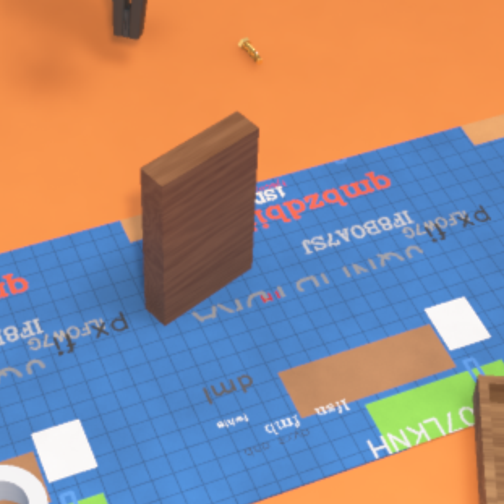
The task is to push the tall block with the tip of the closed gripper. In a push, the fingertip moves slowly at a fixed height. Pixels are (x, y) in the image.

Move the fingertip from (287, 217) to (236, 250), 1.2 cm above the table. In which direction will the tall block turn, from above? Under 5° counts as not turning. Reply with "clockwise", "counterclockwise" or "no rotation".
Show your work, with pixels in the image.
In the image, it goes mostly left.
The center of mass is at (199, 221). Projected to the push's height, it's at (199, 274).
The push's line passes through the center of mass.
Pushing left, through the center of mass, slides it with almost no turn.
Answer: no rotation
